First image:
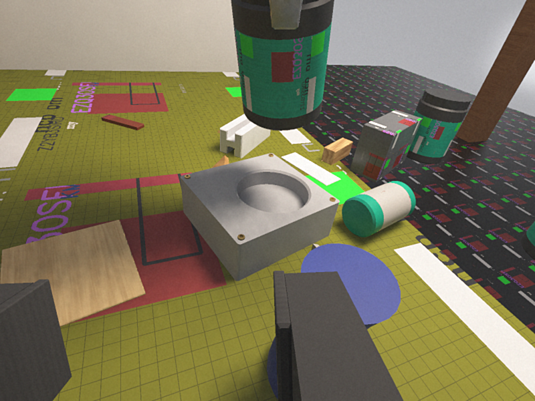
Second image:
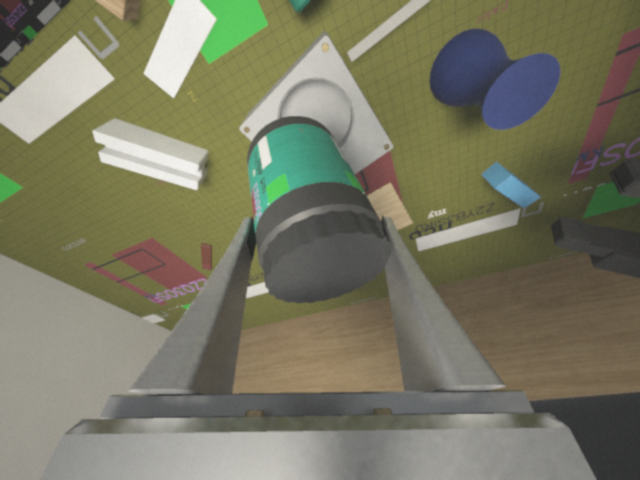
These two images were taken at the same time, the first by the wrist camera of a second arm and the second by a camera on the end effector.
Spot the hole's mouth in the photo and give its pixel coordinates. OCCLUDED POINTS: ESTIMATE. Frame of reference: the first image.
(273,188)
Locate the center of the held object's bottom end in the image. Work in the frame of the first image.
(282,108)
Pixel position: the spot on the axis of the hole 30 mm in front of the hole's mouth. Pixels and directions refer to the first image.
(277,160)
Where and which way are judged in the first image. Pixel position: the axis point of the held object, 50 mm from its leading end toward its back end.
(282,46)
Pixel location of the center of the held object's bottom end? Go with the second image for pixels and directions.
(293,161)
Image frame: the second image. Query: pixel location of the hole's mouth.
(316,124)
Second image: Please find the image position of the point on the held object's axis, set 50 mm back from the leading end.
(309,209)
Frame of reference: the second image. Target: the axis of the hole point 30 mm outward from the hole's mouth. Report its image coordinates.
(316,136)
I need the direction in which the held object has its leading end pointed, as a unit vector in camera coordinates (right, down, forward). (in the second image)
[-0.25, -0.77, 0.58]
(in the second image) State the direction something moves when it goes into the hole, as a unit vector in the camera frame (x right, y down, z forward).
[-0.01, -0.71, 0.70]
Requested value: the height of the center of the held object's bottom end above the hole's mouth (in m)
0.071 m
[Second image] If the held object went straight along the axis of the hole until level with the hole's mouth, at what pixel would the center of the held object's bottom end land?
(299,125)
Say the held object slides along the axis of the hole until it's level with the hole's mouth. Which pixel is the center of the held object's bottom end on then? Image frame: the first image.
(272,179)
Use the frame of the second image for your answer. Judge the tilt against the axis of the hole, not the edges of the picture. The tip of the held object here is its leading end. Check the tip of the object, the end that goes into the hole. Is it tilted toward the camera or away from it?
Toward the camera
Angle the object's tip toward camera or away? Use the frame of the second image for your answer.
away
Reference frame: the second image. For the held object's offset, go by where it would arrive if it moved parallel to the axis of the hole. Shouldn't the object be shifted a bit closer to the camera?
Yes
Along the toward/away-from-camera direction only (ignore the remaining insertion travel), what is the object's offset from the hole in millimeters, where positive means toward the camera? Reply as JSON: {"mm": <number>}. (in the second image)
{"mm": -3}
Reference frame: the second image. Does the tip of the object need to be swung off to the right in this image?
Yes.
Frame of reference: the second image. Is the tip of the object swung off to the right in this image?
No.
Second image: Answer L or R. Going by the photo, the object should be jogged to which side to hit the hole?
R
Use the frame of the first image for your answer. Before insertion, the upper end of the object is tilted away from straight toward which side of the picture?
Left
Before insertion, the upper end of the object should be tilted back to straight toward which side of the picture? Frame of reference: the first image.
Right
